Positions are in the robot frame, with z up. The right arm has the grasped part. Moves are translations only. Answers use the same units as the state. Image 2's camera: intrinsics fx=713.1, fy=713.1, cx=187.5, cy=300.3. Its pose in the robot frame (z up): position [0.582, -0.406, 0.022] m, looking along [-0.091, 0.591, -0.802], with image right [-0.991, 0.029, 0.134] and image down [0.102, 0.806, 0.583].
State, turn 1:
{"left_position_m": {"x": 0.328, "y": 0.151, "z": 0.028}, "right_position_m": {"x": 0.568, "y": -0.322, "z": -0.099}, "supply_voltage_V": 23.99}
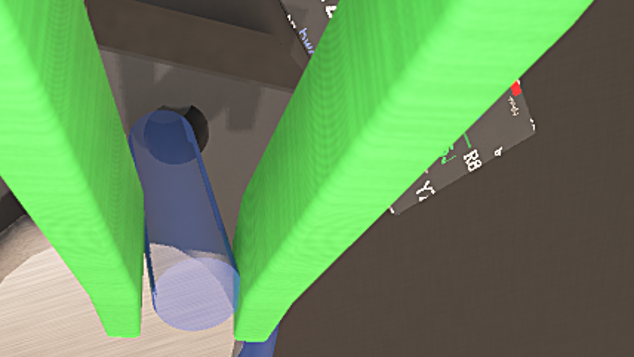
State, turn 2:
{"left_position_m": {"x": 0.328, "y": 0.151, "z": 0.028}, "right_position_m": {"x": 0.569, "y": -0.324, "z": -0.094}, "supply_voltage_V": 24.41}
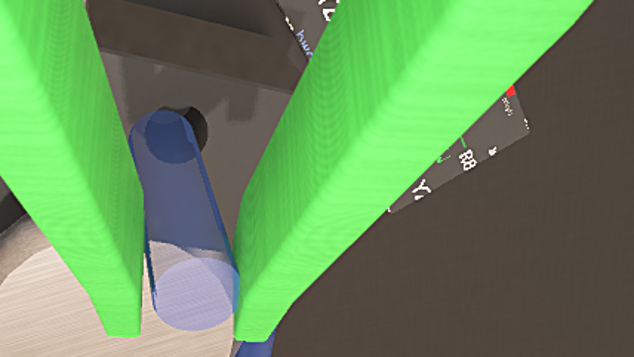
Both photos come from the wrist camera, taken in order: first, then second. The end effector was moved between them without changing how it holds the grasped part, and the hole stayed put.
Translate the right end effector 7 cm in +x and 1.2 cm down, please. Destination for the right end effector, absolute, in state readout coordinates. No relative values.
{"x": 0.639, "y": -0.324, "z": -0.106}
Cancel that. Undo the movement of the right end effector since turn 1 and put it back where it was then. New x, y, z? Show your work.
Now at {"x": 0.569, "y": -0.324, "z": -0.094}
Move by {"x": -0.001, "y": 0.002, "z": -0.005}
x: 0.569 - 0.001 = 0.568
y: -0.324 + 0.002 = -0.322
z: -0.094 - 0.005 = -0.099
Final answer: {"x": 0.568, "y": -0.322, "z": -0.099}
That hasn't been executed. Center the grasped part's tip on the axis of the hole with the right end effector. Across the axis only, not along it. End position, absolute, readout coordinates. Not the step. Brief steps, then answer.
Now at {"x": 0.569, "y": -0.324, "z": -0.094}
Move by {"x": -0.005, "y": 0.004, "z": 0.000}
x: 0.569 - 0.005 = 0.564
y: -0.324 + 0.004 = -0.320
z: -0.094 + 0.000 = -0.094
Final answer: {"x": 0.564, "y": -0.320, "z": -0.094}
